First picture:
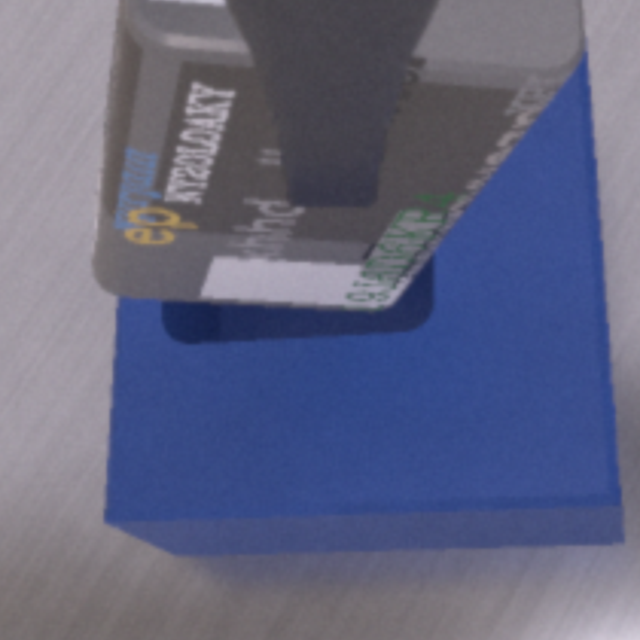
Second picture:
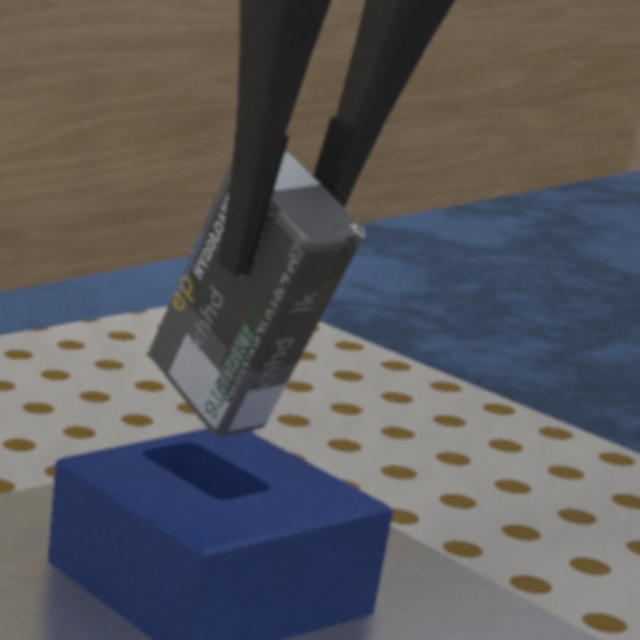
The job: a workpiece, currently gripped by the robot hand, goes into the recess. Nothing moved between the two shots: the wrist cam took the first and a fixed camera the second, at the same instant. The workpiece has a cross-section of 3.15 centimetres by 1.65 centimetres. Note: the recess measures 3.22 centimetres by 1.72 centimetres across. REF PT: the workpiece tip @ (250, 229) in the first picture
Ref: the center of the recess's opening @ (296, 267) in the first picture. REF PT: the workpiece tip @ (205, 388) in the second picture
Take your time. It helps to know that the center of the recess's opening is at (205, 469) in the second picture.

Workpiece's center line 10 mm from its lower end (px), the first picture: (264, 193)
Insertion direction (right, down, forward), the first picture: [0.20, 0.38, 0.90]
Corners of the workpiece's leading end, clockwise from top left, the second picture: (145, 351), (196, 342), (267, 427), (214, 437)
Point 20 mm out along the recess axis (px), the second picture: (215, 392)
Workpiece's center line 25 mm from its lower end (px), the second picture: (244, 306)
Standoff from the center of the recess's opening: 21.5 mm
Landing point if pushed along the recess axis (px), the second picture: (195, 472)
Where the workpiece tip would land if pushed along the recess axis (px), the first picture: (296, 292)
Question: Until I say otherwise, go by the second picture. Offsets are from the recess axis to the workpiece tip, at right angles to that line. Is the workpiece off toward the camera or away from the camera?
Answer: toward the camera
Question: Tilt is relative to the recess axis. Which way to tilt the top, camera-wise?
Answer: Away from the camera.
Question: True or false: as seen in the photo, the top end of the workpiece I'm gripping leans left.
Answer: False
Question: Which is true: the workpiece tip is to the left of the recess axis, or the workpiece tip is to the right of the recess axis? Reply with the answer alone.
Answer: Left
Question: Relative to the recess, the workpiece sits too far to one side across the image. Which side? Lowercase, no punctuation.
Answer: left
